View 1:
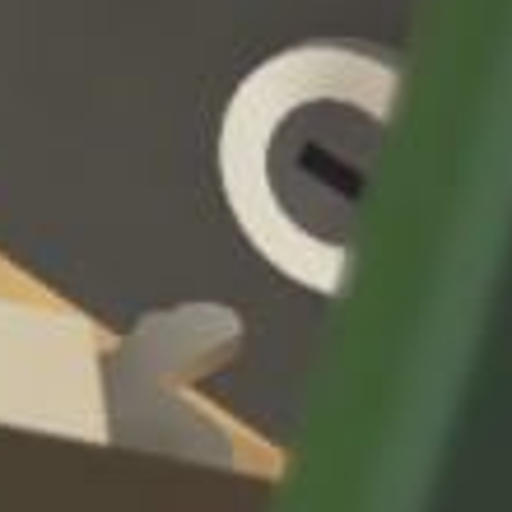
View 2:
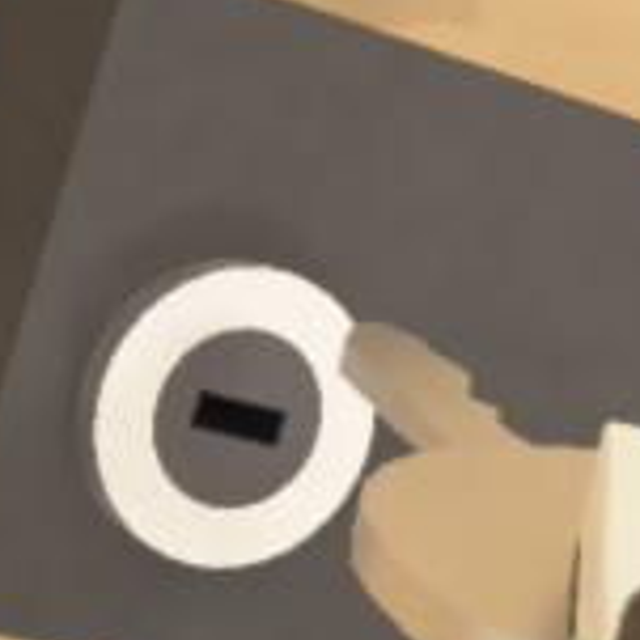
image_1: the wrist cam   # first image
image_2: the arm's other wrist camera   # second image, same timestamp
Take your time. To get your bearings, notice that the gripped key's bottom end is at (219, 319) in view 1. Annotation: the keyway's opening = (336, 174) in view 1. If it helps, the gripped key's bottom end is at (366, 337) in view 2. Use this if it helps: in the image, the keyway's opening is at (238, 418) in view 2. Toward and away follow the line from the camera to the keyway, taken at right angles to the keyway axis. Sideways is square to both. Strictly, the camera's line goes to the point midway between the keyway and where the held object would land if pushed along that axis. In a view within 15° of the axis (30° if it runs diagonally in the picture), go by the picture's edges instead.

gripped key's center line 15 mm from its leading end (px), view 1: (132, 366)
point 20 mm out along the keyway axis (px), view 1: (211, 269)
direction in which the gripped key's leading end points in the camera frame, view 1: [0.48, -0.24, 0.84]
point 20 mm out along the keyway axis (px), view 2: (383, 494)
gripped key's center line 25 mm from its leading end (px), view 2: (550, 512)
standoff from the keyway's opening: 13 mm
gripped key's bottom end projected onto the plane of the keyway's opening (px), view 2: (274, 296)
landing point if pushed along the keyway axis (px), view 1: (296, 257)
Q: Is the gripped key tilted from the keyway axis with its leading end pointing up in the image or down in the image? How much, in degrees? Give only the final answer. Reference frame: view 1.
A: down, 5°
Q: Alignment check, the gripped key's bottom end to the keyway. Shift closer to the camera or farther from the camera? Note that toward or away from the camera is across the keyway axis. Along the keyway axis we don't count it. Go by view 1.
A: closer
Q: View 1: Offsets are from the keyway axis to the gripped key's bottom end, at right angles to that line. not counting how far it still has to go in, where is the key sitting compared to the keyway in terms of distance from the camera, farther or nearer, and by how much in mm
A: farther, 8 mm
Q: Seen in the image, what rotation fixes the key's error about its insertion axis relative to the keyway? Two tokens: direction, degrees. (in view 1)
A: clockwise 13
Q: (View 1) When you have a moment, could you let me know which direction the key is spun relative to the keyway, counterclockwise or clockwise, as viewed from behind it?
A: Counterclockwise
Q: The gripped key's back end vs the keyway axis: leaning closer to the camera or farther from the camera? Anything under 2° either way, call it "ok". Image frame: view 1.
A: closer
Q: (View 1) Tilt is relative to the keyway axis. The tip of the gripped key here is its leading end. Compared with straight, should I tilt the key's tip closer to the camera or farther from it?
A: Closer to the camera.
